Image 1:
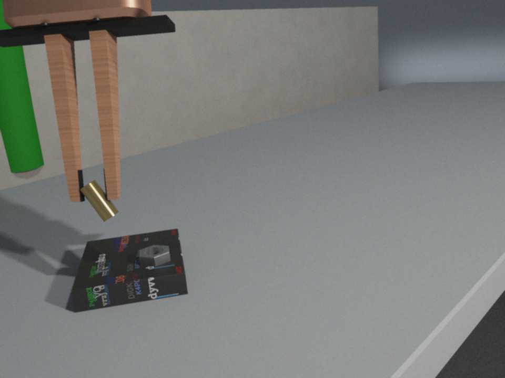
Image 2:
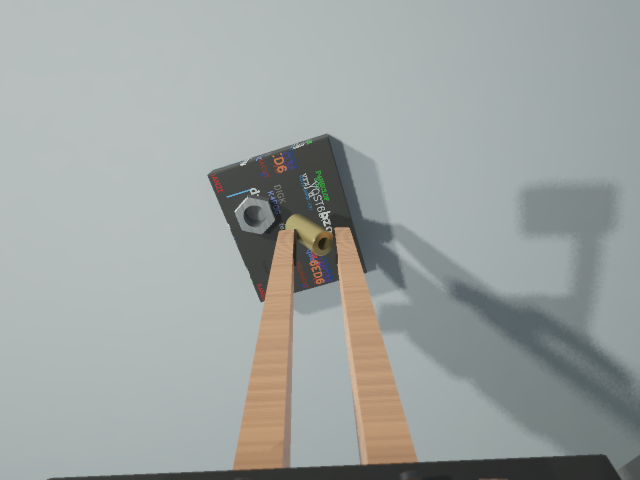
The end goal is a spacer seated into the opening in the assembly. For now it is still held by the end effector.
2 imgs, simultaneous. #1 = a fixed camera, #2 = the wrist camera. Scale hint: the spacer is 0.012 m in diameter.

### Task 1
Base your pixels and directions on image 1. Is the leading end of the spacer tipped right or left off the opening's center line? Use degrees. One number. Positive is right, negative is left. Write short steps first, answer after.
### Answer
Leading end at (111,216)
20 mm back along its center line: (93,192)
If it were straight, that would be at (106,188)
The difference has a component of 13.8 px left
At about 1.55 px/mm, that's 13.8 / 1.55 = 8.9 mm
Its back end leans asin(8.9 / 20) = 26° that way, so its leading end points right
So: 26

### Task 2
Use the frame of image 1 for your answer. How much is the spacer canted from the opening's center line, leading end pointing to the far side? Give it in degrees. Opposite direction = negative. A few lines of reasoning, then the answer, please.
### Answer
If it were straight, the spacer would be seen about 73° from end-on
It's seen about 87° from end-on
Its back end leans 87 - 73 = 14° to the far side, so its leading end points to the near side
So: -14

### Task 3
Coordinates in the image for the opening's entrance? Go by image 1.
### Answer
(153,250)

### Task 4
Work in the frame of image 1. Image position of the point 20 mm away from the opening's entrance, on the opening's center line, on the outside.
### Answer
(149,224)

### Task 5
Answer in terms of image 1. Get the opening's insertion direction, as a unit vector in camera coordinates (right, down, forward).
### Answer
[0.08, 0.96, 0.28]

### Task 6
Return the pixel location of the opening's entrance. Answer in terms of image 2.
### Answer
(254,216)

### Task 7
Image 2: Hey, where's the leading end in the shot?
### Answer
(296,225)

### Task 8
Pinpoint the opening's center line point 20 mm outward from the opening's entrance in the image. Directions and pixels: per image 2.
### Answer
(249,228)

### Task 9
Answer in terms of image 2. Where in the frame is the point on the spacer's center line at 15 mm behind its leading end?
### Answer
(310,235)

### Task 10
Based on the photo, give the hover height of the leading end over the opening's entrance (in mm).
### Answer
28.2

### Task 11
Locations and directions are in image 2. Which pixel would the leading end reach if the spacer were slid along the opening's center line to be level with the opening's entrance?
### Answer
(297,208)

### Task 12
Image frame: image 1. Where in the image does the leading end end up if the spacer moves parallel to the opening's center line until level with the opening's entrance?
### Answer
(117,254)

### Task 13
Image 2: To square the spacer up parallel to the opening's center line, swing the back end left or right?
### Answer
Left
